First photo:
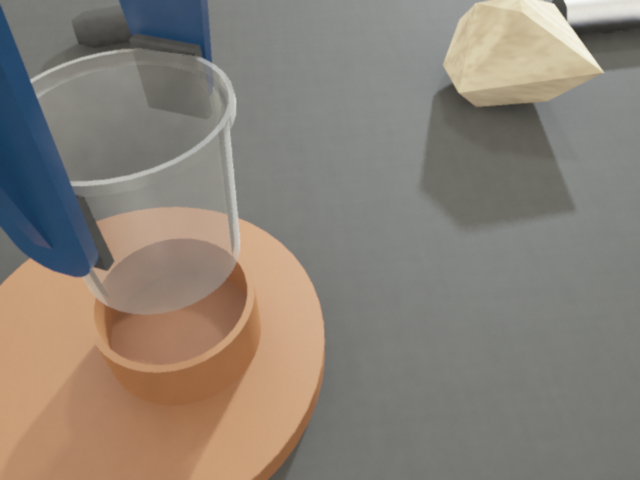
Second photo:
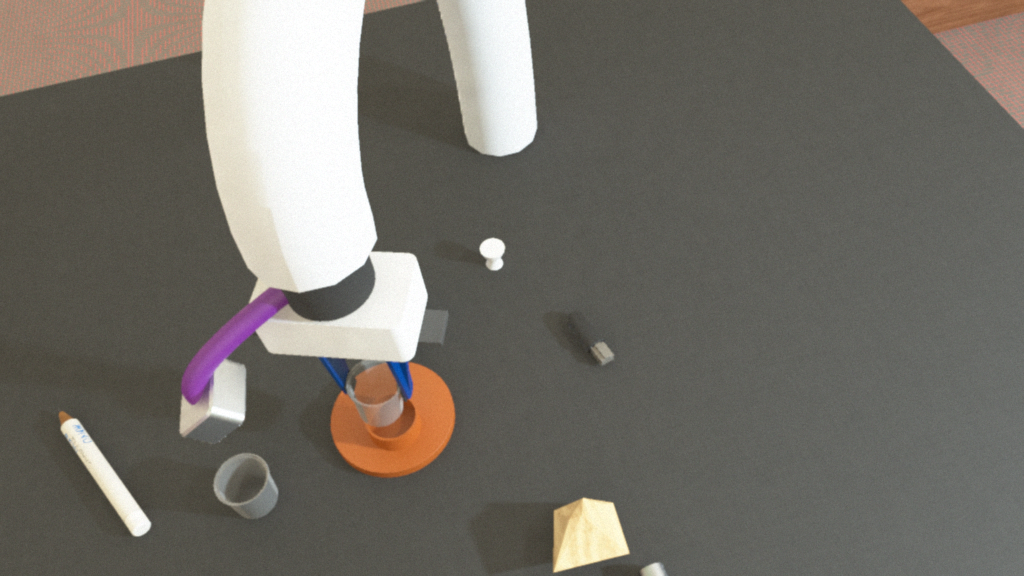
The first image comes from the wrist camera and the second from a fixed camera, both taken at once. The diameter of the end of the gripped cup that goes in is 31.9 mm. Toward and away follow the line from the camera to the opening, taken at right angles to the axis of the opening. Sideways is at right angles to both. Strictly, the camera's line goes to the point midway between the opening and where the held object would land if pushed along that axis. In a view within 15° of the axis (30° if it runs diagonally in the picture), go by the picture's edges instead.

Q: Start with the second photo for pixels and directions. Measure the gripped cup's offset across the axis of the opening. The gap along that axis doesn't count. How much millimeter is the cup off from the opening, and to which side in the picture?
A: 4.4 mm to the left
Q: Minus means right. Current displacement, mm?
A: 4.4 mm
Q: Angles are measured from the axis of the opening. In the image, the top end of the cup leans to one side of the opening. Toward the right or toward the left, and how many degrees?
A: Toward the right, 4°
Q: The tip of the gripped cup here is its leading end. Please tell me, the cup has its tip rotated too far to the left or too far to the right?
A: Too far to the left.
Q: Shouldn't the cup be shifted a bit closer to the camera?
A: No
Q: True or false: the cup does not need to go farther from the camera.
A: False
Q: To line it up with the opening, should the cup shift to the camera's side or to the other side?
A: the other side
